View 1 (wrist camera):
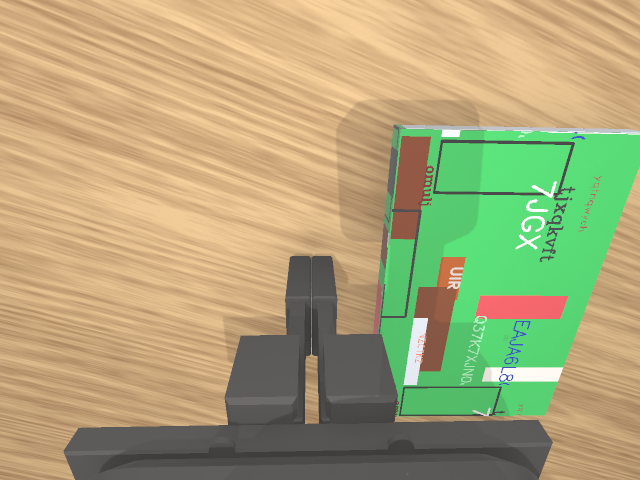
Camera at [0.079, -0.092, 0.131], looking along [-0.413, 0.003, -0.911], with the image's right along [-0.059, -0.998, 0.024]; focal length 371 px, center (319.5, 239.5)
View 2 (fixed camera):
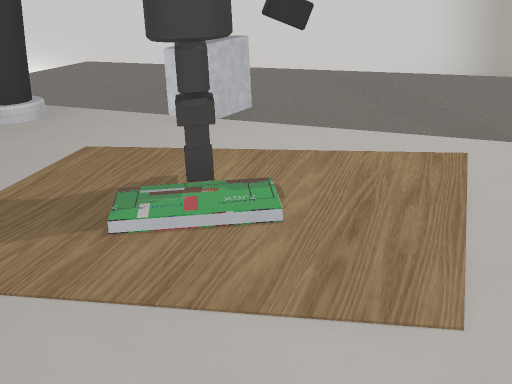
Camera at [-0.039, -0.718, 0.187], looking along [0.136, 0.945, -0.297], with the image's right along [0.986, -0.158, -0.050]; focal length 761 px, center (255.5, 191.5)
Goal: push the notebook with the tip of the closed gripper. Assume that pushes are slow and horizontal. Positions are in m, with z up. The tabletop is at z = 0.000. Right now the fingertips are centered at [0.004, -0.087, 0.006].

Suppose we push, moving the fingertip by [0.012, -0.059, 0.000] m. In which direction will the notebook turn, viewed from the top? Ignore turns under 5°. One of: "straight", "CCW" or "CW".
CW

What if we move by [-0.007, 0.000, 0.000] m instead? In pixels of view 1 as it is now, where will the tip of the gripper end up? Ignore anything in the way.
[312, 296]

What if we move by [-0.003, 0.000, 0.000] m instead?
[312, 288]

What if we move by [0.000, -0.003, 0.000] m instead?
[318, 282]
